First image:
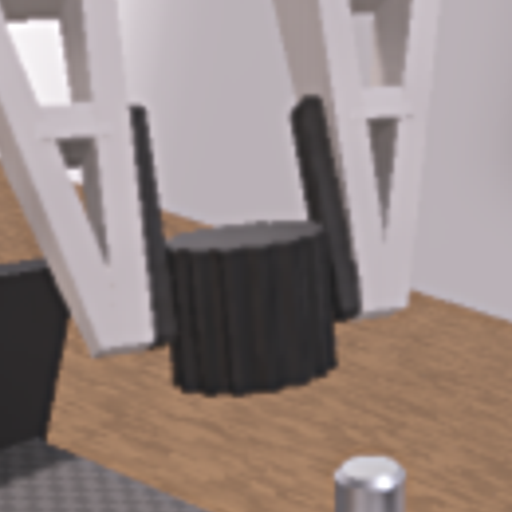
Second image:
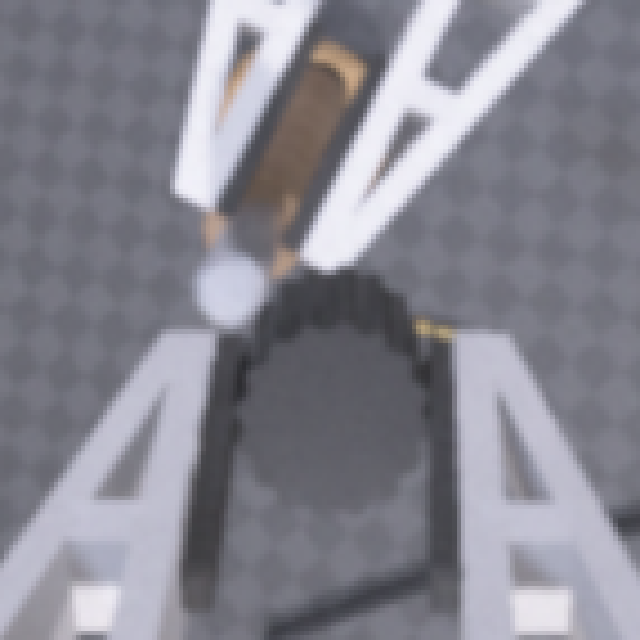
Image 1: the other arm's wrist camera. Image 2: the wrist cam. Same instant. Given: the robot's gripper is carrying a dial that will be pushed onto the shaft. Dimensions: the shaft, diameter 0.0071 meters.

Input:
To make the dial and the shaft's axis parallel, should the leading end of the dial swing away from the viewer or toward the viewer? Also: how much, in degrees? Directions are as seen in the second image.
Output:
4° away
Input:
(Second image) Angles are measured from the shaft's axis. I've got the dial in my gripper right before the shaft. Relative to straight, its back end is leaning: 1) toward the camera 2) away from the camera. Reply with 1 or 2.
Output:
2
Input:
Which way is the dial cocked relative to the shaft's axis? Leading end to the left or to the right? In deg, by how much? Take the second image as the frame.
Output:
4° left
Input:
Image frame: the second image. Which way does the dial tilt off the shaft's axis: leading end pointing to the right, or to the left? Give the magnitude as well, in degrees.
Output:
4° left
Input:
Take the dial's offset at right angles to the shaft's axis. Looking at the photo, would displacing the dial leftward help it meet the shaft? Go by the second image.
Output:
Yes
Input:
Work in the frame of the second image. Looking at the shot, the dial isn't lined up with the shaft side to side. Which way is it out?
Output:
Right
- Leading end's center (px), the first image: [256, 372]
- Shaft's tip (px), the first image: [370, 467]
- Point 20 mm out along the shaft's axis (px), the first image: [369, 272]
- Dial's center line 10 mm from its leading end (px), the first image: [247, 270]
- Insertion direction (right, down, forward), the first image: [0.00, 0.99, 0.10]
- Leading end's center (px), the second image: [334, 350]
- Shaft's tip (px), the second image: [228, 291]
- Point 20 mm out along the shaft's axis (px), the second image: [198, 360]
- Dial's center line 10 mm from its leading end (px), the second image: [333, 400]
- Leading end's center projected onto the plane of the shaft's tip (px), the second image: [340, 314]
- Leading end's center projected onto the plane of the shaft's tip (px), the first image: [257, 480]
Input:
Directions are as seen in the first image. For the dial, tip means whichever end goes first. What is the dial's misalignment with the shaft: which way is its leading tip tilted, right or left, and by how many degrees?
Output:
Right, 4 degrees
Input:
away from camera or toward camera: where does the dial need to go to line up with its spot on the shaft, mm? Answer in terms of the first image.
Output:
away from camera, 2 mm
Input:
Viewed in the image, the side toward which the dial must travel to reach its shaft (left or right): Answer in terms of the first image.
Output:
Right
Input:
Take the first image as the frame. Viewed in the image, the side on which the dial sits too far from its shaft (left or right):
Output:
Left
